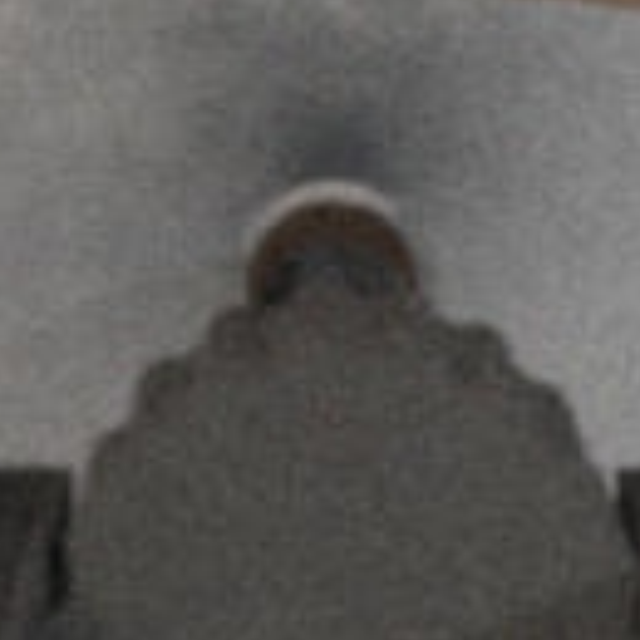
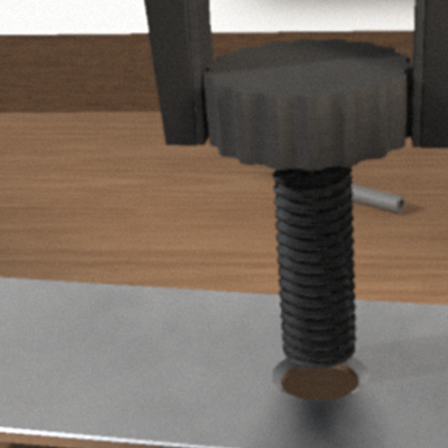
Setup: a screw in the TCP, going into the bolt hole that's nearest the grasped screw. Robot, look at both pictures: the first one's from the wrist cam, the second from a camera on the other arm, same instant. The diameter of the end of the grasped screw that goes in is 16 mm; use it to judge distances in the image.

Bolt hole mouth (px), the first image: [332, 289]
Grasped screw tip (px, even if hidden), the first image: [333, 322]
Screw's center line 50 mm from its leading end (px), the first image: [343, 575]
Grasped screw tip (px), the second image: [319, 350]
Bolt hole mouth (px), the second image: [320, 374]
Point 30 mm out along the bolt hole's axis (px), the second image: [316, 245]
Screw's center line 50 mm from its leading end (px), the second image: [310, 122]
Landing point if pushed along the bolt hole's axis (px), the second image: [320, 371]
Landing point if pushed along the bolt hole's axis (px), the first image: [333, 302]
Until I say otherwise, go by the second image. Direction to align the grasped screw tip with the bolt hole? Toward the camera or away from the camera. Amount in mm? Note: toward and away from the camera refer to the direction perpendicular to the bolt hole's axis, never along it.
Toward, 1.2 mm
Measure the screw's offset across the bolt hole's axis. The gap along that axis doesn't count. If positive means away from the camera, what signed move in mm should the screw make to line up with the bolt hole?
-1.2 mm
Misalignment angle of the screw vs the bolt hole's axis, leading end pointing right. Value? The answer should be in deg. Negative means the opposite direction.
+1
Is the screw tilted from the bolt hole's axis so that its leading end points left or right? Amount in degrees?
Right, 1 degree
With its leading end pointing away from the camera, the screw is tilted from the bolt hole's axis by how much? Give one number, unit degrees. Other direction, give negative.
+2
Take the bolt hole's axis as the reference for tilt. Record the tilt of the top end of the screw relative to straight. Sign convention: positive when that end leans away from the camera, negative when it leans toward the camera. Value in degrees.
-2°
